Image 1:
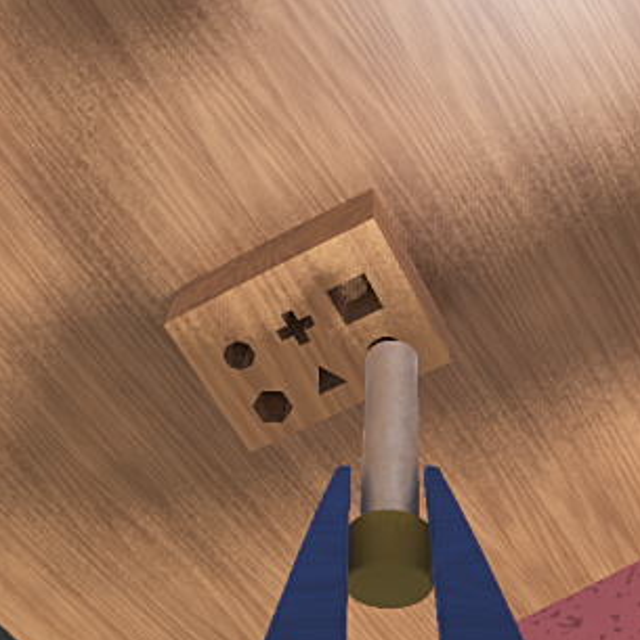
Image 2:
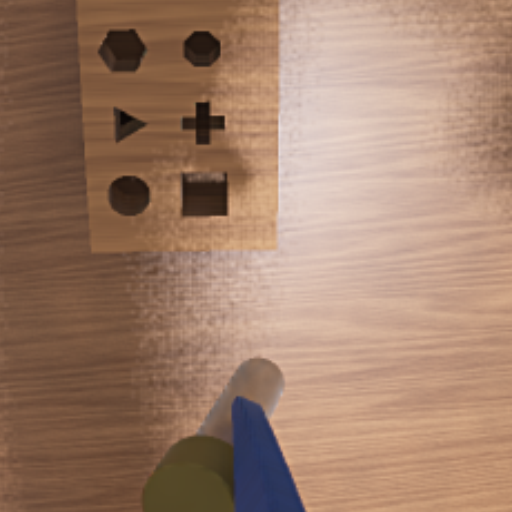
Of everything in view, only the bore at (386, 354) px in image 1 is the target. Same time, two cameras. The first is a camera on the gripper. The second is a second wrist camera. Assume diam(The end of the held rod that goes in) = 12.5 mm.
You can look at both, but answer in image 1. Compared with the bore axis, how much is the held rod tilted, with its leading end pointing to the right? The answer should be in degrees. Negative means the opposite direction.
3
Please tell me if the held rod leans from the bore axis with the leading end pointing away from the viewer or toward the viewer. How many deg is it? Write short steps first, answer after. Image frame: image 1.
If it were straight, the held rod would be seen about 27° from end-on
It's seen about 44° from end-on
Its back end leans 44 - 27 = 17° away from the viewer, so its leading end points toward the viewer
Final answer: toward, 17°
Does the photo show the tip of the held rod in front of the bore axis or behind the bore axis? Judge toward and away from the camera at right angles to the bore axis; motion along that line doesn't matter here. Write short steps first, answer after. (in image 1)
Image 1: leading end at [392, 359], bore at [386, 354]
Image 2: leading end at [259, 382], bore at [129, 195]
Let g be the gap along the axis, d the offset away from image 1's camera, and s the offset to the right in image 1
s ≈ 1.5 mm
In image 1 it looks 1.3 mm out along the axis: 0.45 g + 0.89 d = 1.3
In image 2 it looks 40.0 mm across the axis (right is positive): -0.99 d - 0.17 s = 40.0
Solving: g = 83.3 mm, d = -40.7 mm
Final answer: in front
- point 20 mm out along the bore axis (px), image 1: [387, 381]
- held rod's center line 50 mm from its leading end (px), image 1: [389, 524]
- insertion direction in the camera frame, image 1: [0.00, -0.47, 0.88]
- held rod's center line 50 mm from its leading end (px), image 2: [209, 471]
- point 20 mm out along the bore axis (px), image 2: [123, 218]
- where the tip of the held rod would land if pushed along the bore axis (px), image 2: [247, 248]
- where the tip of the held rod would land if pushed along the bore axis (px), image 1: [385, 243]
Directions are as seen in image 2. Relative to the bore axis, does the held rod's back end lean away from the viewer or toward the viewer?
toward
